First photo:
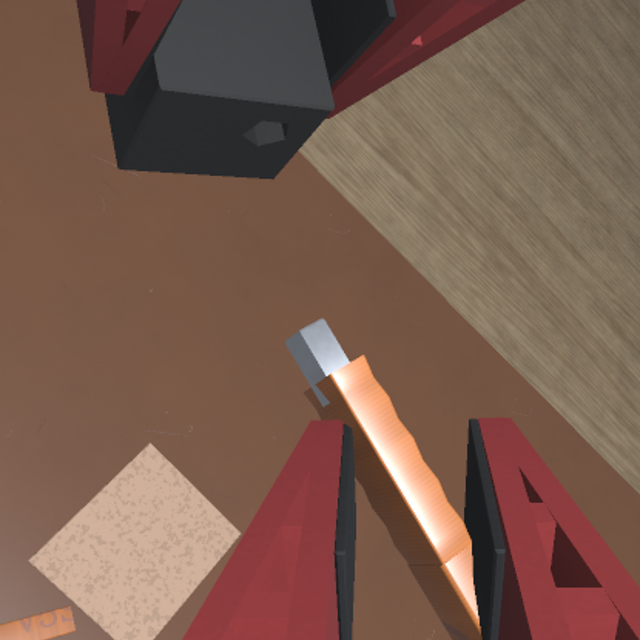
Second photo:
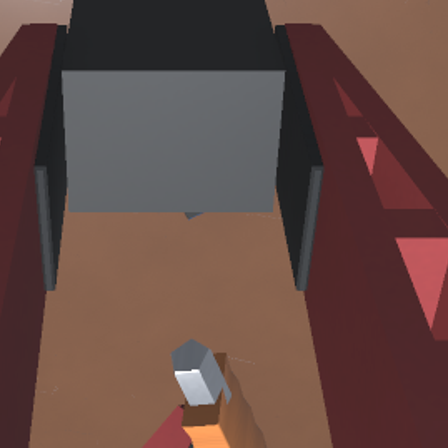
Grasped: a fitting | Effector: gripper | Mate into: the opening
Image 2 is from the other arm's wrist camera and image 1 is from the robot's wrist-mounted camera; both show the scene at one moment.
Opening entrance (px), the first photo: (267, 133)
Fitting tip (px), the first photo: (305, 329)
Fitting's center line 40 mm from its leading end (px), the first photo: (464, 595)
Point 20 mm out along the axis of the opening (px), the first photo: (296, 268)
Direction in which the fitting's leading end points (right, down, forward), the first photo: [-0.51, -0.86, -0.02]
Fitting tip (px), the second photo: (188, 356)
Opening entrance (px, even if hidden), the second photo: (209, 175)
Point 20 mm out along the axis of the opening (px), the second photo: (204, 292)
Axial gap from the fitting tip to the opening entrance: 29.3 mm
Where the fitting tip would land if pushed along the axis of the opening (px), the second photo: (194, 188)
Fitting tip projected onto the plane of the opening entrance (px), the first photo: (261, 121)
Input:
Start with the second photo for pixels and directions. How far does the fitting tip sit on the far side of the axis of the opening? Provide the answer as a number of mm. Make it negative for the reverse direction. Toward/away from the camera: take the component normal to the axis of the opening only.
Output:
-2.8
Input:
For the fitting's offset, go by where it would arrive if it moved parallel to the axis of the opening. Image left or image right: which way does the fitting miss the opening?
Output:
Image left
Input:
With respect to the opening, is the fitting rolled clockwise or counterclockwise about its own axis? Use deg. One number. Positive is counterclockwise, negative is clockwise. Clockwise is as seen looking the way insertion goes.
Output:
11
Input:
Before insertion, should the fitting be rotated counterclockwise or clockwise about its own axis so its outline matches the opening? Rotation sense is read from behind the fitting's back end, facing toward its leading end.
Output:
Clockwise
